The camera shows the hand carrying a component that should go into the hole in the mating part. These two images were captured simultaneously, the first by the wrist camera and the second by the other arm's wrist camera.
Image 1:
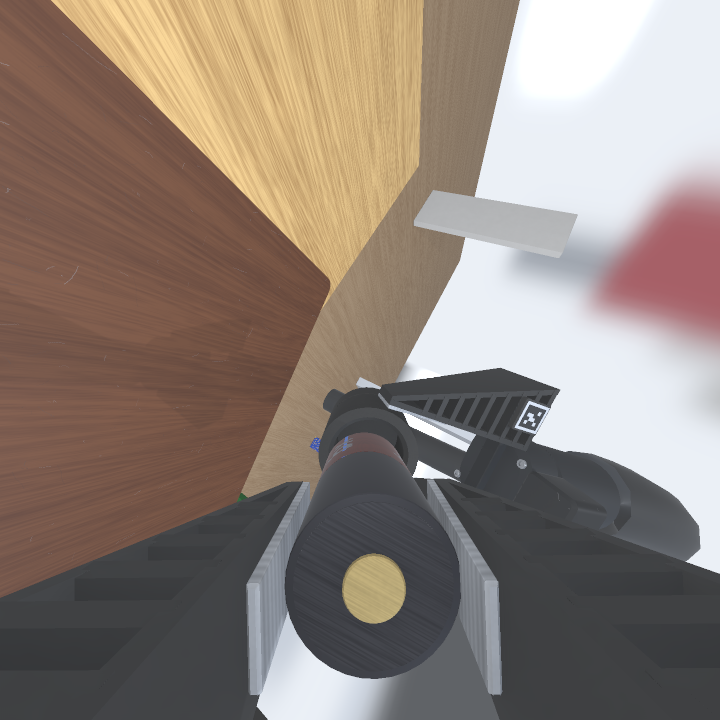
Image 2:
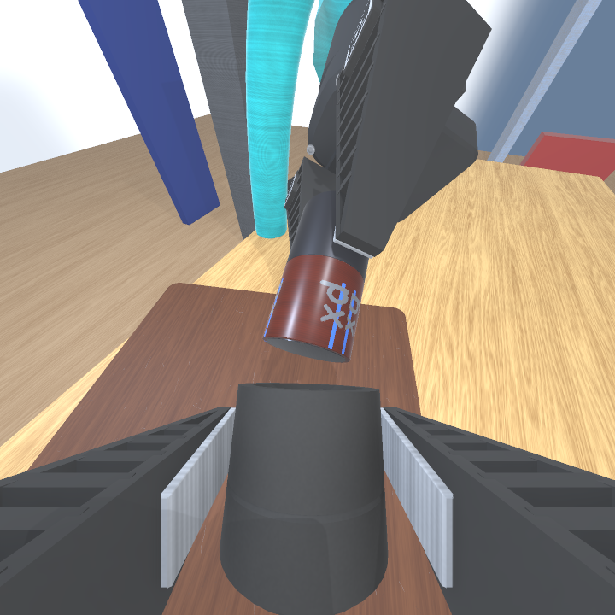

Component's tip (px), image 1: (364, 471)
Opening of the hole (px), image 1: (368, 455)
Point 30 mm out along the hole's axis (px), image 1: (369, 497)
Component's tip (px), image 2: (305, 351)
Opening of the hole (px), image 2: (308, 386)
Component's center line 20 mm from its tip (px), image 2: (317, 302)
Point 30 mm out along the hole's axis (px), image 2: (311, 304)
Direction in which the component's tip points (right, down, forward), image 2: [-0.24, 0.92, -0.31]
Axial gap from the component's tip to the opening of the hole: 12.1 mm
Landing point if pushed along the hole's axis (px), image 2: (304, 385)
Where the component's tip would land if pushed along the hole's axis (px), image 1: (363, 457)

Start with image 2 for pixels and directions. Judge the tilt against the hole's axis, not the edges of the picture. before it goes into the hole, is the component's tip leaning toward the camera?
yes

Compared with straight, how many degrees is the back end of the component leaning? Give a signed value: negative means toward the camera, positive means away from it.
+3°

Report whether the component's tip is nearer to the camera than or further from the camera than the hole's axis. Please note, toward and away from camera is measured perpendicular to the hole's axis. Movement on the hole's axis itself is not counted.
Further

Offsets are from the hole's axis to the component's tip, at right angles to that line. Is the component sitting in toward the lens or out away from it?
out

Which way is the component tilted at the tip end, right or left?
Left

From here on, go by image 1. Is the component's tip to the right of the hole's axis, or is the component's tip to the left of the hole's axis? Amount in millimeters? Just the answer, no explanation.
2.0 mm left
